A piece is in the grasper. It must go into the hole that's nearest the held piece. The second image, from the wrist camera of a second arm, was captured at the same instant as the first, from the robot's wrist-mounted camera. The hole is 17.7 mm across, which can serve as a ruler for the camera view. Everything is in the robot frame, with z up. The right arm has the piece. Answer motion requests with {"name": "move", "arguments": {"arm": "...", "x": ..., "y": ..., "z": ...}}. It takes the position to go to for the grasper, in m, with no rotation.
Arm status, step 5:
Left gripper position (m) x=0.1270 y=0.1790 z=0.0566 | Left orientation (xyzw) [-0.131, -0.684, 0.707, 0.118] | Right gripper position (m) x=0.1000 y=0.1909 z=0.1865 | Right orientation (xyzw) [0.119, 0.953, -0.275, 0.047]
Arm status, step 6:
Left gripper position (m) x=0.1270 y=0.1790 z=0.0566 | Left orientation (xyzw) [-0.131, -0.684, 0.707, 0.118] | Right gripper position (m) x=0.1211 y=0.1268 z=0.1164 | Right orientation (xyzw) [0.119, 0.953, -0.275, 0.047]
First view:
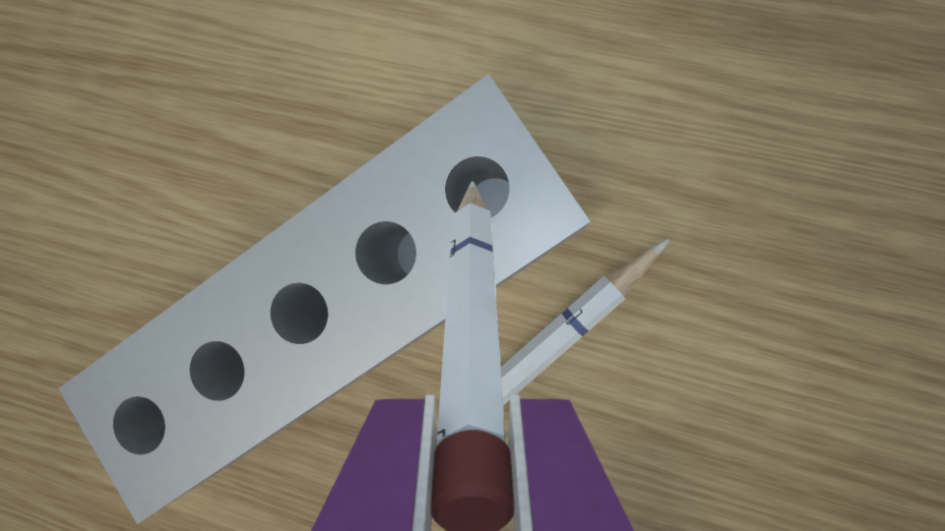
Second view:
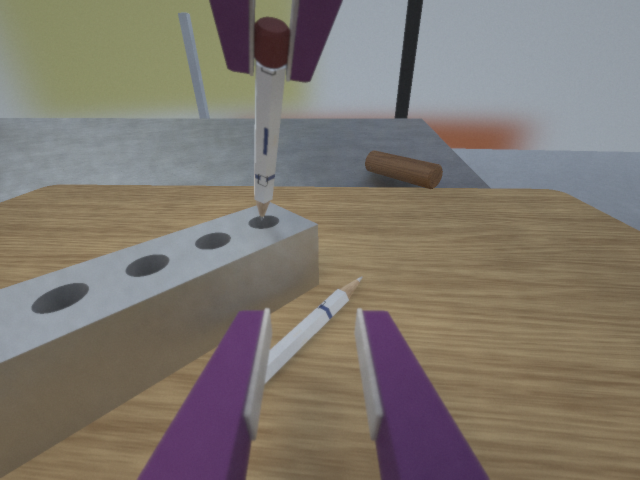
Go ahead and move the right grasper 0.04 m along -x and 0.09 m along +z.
{"name": "move", "arguments": {"arm": "right", "x": 0.0811, "y": 0.1268, "z": 0.2064}}
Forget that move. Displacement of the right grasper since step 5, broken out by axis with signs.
x=0.0211 y=-0.0641 z=-0.0701
